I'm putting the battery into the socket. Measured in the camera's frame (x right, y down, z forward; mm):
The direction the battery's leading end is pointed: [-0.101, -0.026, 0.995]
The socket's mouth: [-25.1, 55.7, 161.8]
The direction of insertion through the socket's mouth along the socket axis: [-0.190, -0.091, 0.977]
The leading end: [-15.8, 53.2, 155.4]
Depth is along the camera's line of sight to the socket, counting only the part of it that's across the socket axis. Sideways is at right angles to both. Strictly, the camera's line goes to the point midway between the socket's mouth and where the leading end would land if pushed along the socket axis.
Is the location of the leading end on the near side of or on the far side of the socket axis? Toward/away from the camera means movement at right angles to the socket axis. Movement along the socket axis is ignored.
near side

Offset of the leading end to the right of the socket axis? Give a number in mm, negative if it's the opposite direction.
8.2

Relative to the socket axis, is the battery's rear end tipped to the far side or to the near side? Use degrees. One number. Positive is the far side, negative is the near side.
-4

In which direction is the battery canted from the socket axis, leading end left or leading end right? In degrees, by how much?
right, 5°
